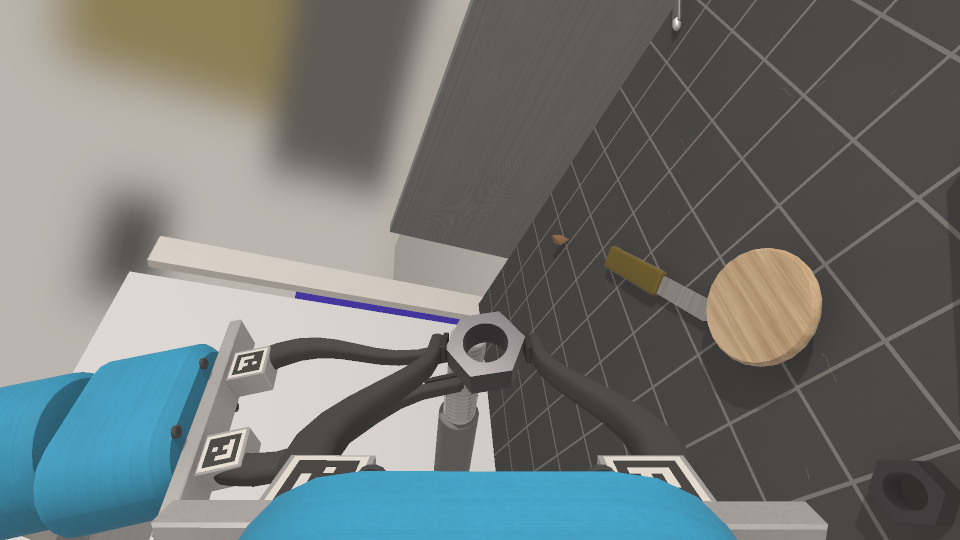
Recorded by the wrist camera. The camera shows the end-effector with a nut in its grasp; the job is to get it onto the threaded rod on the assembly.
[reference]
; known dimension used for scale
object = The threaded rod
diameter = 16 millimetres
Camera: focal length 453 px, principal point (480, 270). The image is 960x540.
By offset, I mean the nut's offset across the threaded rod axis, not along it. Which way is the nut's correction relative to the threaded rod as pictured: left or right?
Left
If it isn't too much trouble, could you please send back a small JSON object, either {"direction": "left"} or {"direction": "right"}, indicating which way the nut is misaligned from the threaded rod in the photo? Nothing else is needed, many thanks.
{"direction": "right"}
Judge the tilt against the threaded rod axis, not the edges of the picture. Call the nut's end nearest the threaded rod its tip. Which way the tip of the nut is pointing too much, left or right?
It points too much to the right.
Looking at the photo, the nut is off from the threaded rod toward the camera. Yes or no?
Yes
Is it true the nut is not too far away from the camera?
Yes
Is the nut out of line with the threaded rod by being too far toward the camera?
Yes
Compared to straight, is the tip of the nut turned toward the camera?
No
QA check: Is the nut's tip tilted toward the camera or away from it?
The tip is tilted 14° away from the camera.
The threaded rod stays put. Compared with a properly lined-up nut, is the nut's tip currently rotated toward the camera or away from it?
The tip is rotated 14° away from the camera.
